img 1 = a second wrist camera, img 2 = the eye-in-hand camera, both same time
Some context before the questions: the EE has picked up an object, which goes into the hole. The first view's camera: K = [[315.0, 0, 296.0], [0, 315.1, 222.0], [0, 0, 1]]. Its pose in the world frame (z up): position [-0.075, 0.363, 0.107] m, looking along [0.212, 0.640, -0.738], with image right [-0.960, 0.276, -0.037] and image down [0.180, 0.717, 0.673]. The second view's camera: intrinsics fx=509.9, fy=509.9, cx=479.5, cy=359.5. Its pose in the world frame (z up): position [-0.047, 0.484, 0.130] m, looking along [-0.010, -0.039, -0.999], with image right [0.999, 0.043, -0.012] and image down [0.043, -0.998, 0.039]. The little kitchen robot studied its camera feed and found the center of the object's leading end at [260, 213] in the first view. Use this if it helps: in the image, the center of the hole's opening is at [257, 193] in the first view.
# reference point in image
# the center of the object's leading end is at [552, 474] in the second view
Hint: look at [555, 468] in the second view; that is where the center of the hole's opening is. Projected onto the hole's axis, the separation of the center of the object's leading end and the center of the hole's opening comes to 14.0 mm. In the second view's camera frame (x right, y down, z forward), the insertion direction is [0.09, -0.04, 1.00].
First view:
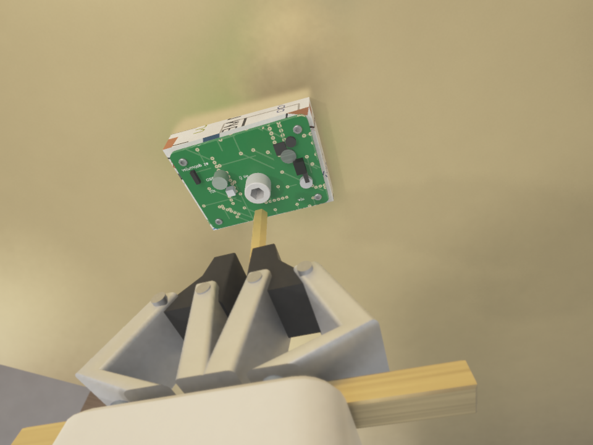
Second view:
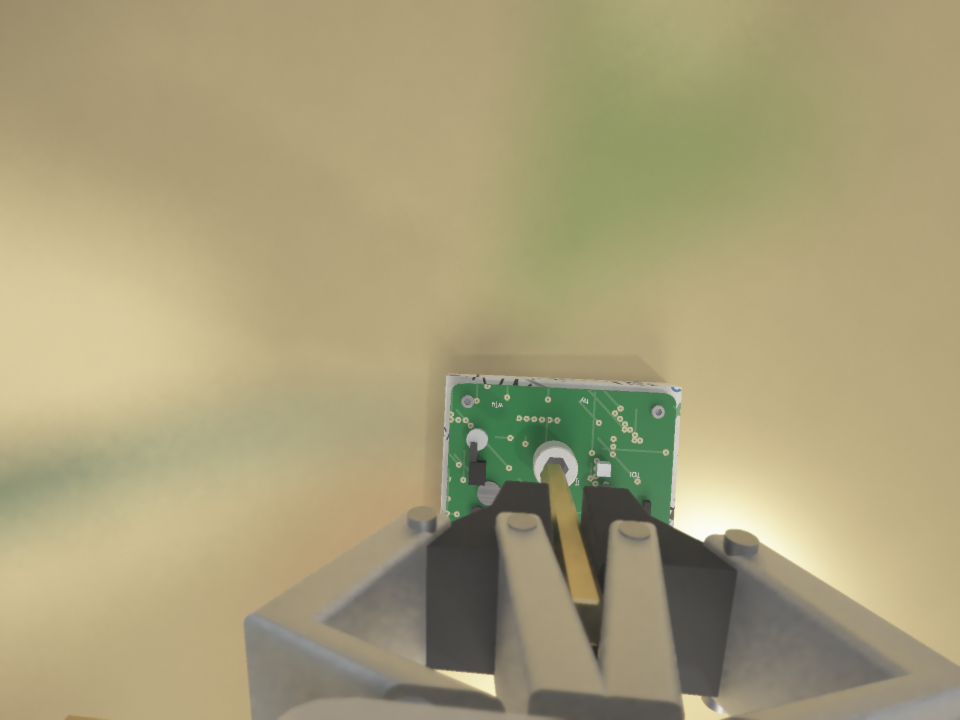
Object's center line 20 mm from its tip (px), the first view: [258, 244]
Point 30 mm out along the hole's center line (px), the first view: [253, 235]
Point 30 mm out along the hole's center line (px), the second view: [563, 500]
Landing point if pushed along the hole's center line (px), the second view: [549, 461]
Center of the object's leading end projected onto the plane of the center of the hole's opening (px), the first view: [262, 195]

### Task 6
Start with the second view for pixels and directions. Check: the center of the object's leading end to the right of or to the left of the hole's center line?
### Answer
Left

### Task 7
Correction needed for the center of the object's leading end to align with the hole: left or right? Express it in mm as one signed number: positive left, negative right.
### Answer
-1.7

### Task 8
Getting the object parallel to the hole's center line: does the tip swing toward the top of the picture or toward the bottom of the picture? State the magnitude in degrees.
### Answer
0 deg

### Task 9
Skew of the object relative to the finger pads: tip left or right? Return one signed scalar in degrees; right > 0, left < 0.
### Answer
0

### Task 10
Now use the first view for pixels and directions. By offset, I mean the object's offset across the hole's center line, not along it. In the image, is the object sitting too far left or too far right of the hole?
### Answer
Right

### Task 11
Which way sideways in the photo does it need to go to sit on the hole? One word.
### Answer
left
